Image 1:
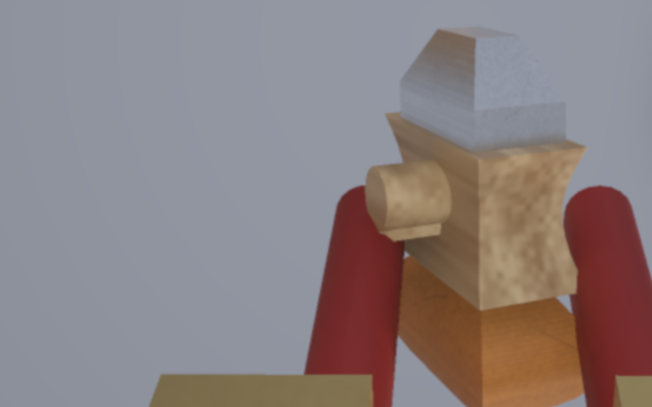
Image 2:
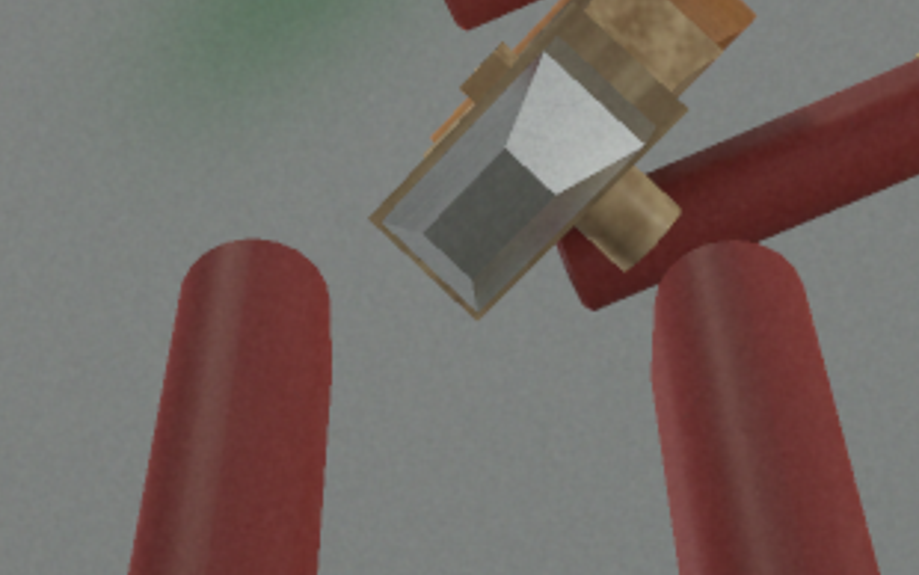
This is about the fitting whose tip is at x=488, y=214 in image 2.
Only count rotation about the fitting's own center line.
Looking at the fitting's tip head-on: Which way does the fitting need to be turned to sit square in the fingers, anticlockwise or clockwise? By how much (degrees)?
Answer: Clockwise, 24 degrees

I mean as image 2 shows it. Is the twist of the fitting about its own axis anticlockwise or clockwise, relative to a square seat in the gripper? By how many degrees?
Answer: Anticlockwise, 24 degrees

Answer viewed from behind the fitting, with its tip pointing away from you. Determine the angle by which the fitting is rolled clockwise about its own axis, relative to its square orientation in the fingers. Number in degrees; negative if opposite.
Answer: 24
